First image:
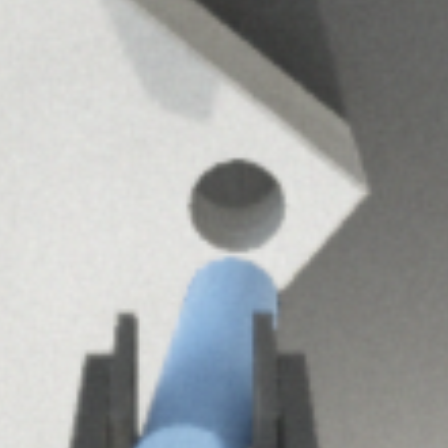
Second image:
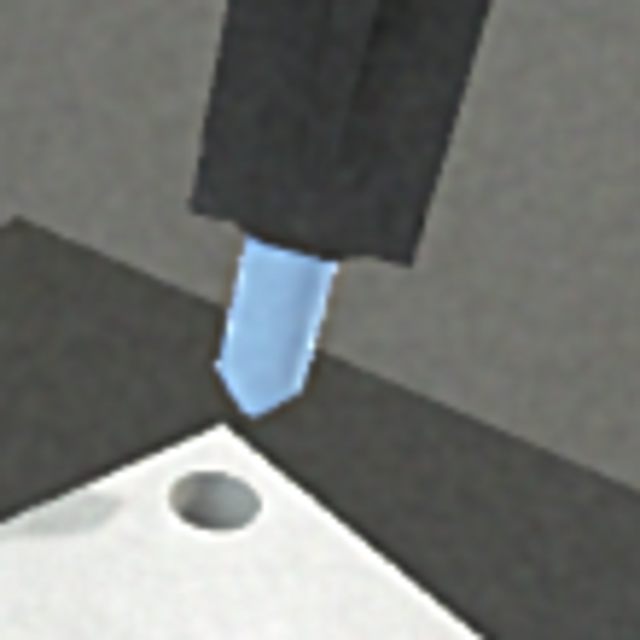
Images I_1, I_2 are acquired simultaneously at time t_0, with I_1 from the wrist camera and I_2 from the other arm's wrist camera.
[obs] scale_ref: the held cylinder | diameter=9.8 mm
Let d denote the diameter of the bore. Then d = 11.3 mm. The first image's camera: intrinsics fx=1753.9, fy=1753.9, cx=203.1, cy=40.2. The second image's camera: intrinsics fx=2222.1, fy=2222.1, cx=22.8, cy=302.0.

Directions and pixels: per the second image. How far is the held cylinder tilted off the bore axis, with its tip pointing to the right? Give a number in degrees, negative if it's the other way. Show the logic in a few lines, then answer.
Tip at [253, 405]
20 mm back along its center line: [284, 279]
If it were straight, that would be at [274, 262]
The difference has a component of 12.1 px to the right
At about 9.2 px/mm, that's 12.1 / 9.2 = 1.3 mm
Its rear end leans asin(1.3 / 20) = 4° that way, so its tip points to the left
Answer: -4
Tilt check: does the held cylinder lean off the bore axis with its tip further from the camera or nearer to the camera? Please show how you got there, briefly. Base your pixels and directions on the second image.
Tip at [253, 405]
20 mm back along its center line: [284, 279]
If it were straight, that would be at [274, 262]
The difference has a component of 13.9 px nearer to the camera
At about 5.13 px/mm, that's 13.9 / 5.13 = 2.7 mm
Its rear end leans asin(2.7 / 20) = 8° that way, so its tip points further from the camera
Answer: further
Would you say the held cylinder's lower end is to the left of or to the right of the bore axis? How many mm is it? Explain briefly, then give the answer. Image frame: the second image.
Tip at [253, 405], bore at [214, 500]
Gap along the axis ≈ 15.3 mm
Pushed straight in, it lands at [238, 506]
Its miss has a component of 25.1 px to the right
Scale that way ≈ 8.44 px/mm
Offset = 25.1 / 8.44 = 3.0 mm
Answer: right, 3.0 mm
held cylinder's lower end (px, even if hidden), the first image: [239, 276]
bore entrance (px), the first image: [237, 206]
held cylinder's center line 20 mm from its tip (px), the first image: [216, 363]
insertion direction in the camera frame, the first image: [0.00, -0.22, 0.98]
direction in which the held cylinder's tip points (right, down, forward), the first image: [0.13, -0.29, 0.95]
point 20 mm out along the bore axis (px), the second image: [232, 367]
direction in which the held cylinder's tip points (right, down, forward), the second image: [-0.10, 0.72, 0.69]
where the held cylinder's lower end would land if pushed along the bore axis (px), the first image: [236, 231]
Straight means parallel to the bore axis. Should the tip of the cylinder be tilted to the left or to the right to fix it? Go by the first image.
The tip should be tilted to the left.
